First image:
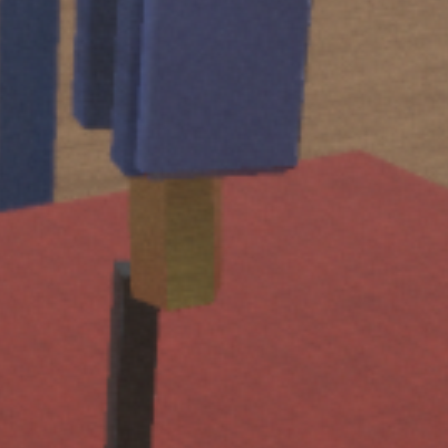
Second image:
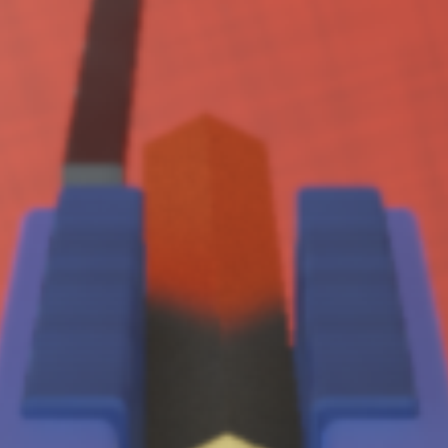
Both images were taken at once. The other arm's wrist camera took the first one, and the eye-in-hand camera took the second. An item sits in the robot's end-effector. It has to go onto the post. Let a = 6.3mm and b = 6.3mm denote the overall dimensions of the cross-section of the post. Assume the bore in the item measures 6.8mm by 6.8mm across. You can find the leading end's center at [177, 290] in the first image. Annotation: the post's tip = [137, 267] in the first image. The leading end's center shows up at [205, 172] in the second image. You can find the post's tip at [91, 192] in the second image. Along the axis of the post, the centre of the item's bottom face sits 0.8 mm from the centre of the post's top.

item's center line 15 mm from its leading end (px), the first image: [176, 200]
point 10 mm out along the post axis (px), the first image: [140, 208]
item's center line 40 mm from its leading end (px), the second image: [221, 434]
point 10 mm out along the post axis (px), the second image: [84, 241]
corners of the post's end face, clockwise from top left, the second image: [60, 164], [122, 165], [122, 221], [60, 220]
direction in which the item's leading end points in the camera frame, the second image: [-0.04, -0.35, 0.93]
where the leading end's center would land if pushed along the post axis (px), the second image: [205, 169]
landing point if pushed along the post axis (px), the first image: [177, 295]

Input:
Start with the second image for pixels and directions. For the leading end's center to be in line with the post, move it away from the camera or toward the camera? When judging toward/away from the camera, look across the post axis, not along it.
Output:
away

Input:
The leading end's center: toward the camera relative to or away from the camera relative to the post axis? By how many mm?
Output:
toward, 3.7 mm

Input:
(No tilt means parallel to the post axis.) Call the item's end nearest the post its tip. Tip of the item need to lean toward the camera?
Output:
No

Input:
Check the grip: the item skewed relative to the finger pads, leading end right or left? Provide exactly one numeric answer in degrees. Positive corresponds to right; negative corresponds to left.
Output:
-2

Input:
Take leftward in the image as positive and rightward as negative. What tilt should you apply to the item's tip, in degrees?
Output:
-3°

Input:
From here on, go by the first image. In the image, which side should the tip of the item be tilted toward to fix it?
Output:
Left

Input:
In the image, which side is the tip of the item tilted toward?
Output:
Right
